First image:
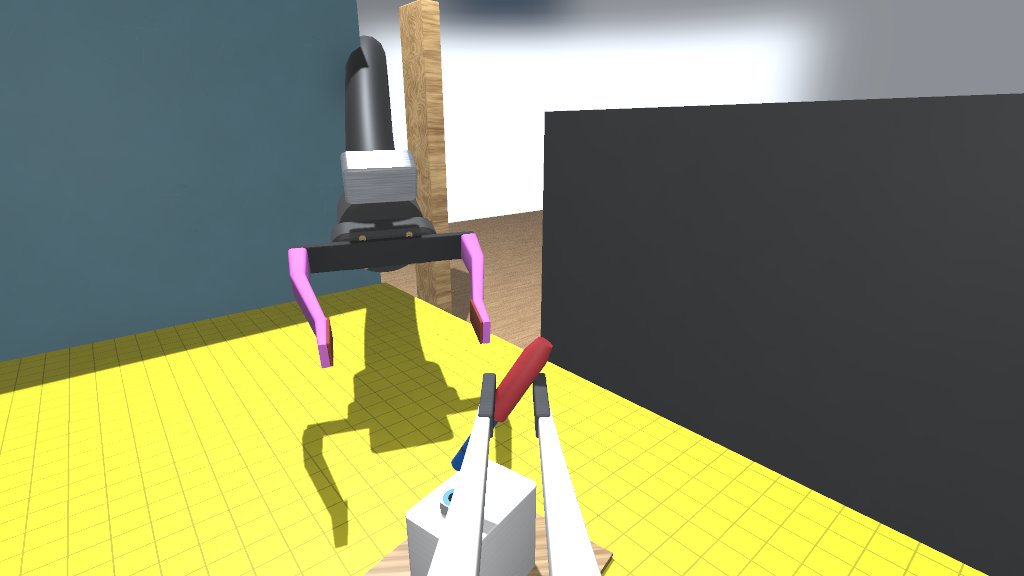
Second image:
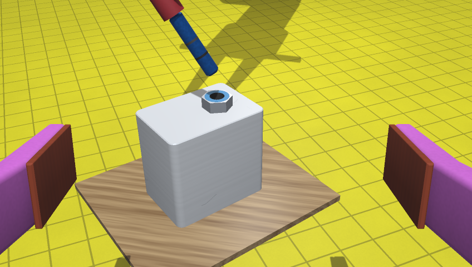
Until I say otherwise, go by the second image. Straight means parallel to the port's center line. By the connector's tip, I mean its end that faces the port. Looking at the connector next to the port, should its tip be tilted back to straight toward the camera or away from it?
Its tip should be tilted back away from the camera.
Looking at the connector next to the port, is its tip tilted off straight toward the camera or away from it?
Its tip is tilted off toward the camera.
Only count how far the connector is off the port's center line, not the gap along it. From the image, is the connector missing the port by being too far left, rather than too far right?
Yes
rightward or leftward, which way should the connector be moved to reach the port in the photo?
rightward
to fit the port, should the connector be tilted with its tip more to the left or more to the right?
left
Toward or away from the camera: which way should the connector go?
Away from the camera
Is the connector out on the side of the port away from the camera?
No
